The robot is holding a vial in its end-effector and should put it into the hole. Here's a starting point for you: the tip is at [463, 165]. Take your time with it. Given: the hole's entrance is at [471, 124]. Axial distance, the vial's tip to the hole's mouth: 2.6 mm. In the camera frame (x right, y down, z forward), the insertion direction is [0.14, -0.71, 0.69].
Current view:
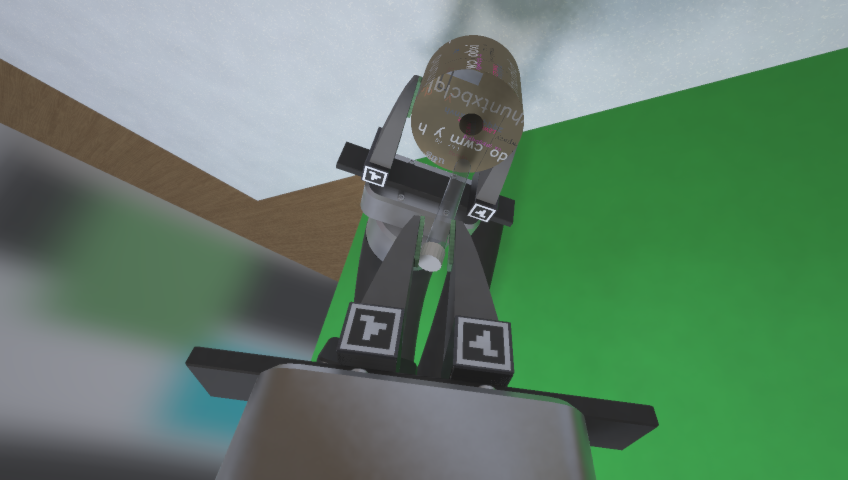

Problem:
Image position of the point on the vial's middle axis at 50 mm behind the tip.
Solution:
[441, 228]
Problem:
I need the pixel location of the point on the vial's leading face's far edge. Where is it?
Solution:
[462, 170]
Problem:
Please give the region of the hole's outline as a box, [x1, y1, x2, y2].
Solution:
[459, 113, 483, 135]
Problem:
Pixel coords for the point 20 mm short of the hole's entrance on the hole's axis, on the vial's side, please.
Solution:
[469, 146]
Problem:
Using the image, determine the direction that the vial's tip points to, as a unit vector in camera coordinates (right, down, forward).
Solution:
[0.27, -0.70, 0.66]
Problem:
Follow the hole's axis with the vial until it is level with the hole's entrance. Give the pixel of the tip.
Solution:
[463, 162]
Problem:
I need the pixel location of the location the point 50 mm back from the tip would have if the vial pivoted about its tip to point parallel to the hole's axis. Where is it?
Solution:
[456, 229]
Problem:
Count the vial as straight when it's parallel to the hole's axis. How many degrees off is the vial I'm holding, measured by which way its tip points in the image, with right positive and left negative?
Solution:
8°
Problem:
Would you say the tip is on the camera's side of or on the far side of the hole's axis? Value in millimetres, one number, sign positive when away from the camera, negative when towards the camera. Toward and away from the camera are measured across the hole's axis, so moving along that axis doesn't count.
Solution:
22.5
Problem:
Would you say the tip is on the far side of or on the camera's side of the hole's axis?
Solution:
far side
